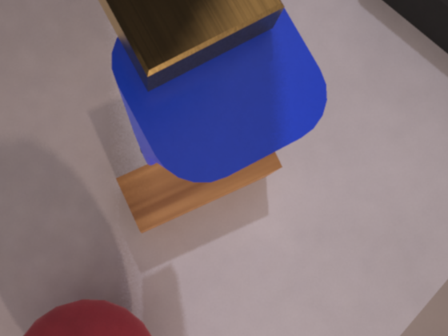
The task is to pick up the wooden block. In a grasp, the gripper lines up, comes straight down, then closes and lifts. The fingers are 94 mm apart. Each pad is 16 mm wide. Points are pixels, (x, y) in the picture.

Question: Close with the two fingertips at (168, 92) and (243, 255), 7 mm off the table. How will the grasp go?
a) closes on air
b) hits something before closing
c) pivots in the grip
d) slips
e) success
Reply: e
